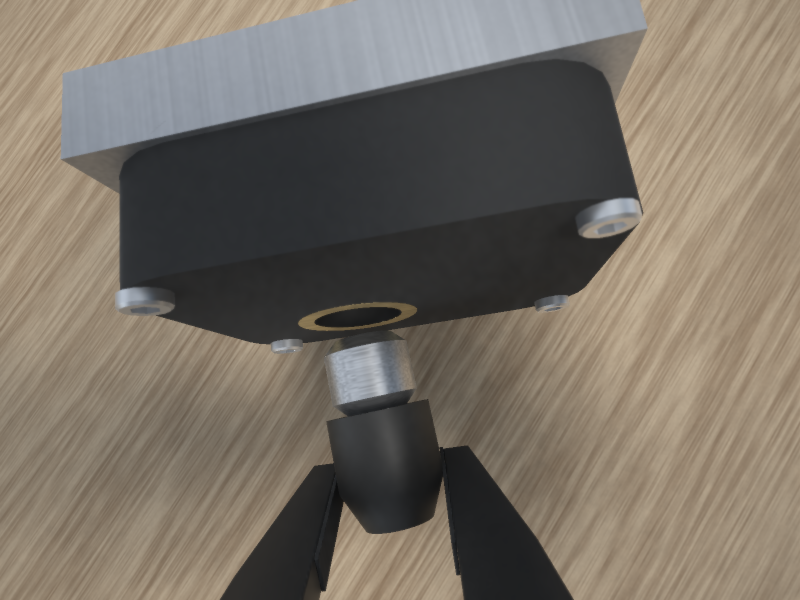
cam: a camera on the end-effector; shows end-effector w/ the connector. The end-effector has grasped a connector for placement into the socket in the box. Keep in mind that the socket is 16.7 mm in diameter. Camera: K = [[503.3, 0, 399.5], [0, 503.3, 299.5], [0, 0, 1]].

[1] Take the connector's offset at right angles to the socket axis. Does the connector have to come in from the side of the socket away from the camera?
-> Yes
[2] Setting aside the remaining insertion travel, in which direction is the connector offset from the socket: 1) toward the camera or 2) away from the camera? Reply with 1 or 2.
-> 2
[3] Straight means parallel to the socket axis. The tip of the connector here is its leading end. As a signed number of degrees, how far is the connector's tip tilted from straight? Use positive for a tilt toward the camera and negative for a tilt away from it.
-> +2°
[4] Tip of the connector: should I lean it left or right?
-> Right.
